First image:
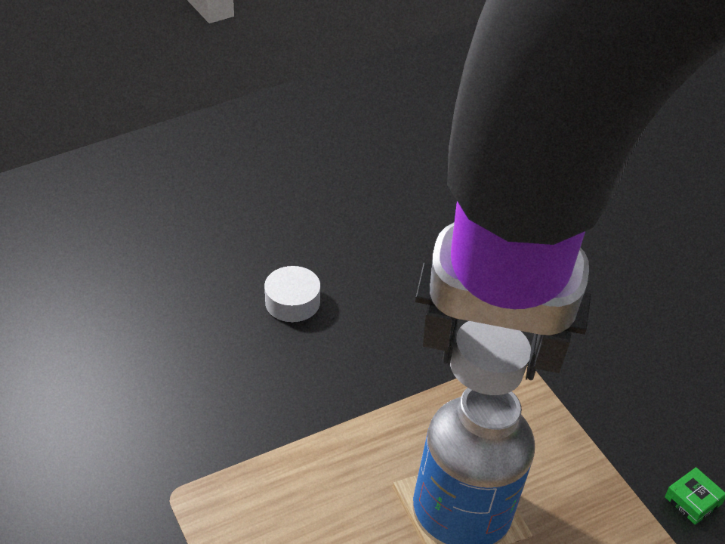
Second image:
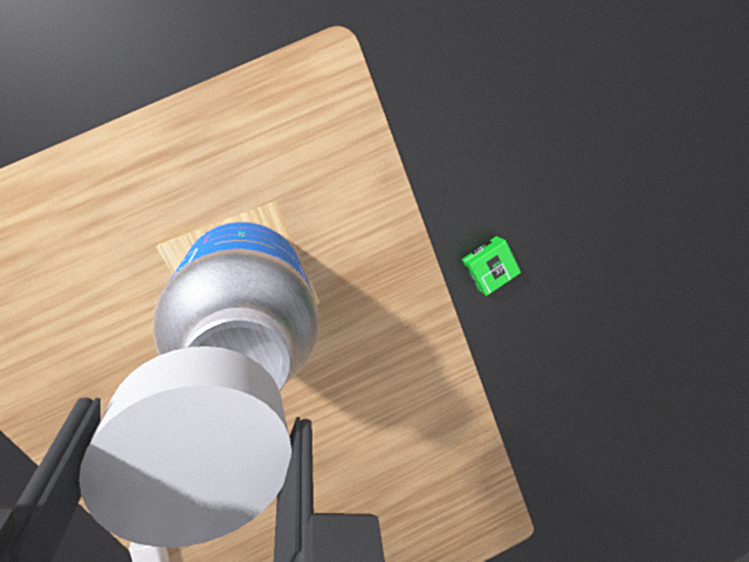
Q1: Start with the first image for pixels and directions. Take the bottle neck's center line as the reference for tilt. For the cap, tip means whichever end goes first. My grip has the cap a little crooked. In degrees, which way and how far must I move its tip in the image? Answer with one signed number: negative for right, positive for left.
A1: -2°
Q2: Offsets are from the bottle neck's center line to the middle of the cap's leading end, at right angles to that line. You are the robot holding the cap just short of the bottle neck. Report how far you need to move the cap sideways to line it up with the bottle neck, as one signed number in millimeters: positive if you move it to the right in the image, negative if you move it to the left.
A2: +8.2 mm
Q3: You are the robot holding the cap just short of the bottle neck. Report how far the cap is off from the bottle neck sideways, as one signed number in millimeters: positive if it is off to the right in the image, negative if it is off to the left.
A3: -8.2 mm
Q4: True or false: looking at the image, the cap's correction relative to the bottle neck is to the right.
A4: True
